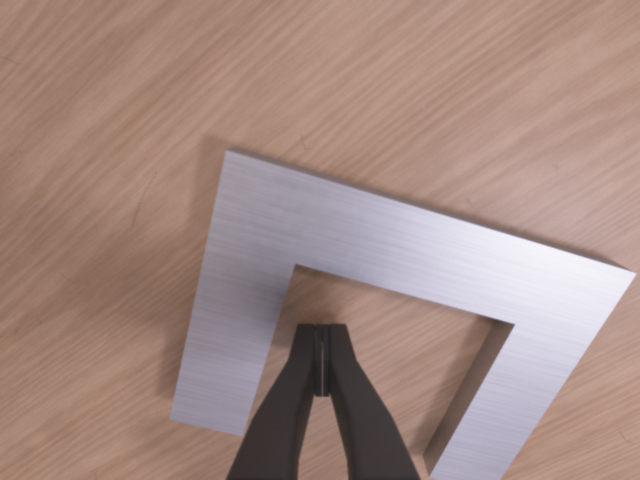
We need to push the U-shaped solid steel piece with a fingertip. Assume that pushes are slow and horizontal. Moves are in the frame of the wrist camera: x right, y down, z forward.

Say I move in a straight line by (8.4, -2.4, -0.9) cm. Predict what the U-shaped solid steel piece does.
It slides, and turns counterclockwise by about 10° (seen from above).

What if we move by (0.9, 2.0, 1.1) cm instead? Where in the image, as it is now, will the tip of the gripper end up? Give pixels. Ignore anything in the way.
(343, 381)

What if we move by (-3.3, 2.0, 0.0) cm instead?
(234, 394)
